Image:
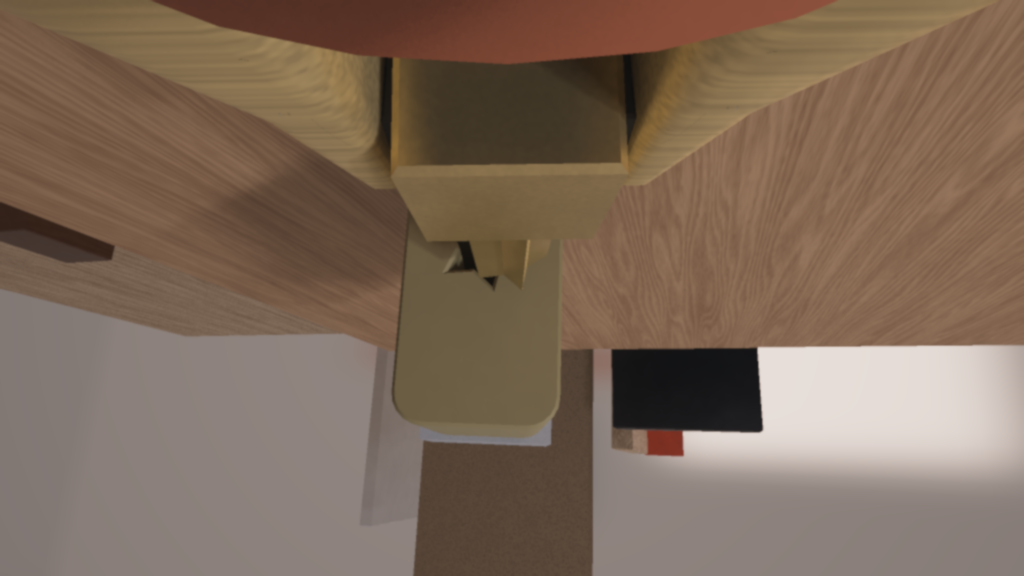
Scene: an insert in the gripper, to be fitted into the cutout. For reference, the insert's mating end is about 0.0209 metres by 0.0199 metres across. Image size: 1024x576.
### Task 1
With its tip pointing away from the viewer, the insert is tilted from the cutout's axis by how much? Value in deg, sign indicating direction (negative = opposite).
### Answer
6
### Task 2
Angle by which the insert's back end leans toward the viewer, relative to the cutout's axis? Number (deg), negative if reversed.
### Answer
6
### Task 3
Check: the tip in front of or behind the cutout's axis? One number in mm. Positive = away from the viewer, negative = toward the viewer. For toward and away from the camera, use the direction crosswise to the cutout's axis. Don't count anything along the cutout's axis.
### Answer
-6.9
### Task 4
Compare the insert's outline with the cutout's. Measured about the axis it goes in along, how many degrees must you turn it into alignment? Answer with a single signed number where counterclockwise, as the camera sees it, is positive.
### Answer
-3 degrees
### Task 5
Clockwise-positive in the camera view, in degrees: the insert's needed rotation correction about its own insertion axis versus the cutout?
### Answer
3°
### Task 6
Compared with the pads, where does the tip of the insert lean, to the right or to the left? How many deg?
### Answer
0°
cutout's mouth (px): [481, 248]
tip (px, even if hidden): [509, 256]
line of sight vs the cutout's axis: 20°
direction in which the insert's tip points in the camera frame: [0.00, 0.16, 0.99]
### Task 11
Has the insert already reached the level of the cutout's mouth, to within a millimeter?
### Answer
no
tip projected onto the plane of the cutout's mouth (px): [509, 267]
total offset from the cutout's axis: 10.8 mm
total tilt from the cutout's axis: 6°
